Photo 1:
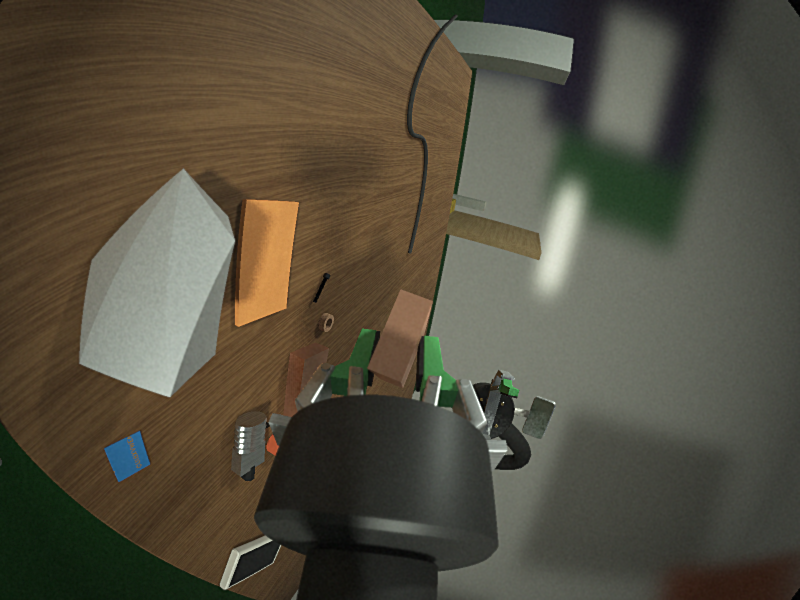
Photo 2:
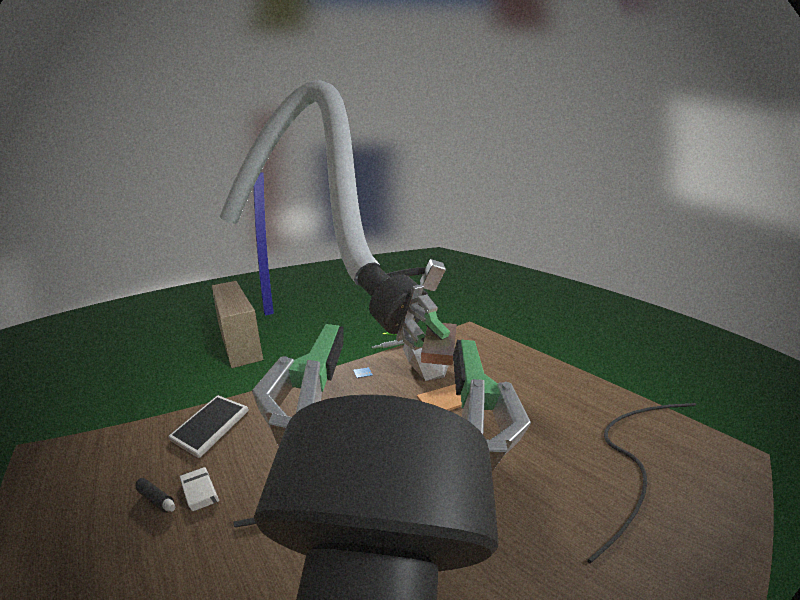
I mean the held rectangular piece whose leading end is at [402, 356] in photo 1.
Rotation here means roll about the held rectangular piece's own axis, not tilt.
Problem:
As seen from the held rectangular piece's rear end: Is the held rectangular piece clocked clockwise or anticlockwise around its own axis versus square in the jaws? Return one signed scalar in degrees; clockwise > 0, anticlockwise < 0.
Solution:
15

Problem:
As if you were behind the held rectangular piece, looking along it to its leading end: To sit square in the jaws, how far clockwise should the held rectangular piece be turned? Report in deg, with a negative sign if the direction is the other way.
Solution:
-15

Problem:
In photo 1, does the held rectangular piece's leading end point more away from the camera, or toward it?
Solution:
Away

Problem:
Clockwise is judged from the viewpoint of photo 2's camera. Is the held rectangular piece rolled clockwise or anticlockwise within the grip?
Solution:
Anticlockwise

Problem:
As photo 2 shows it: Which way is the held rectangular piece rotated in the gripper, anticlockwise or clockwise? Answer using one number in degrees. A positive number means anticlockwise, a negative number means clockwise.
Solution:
15
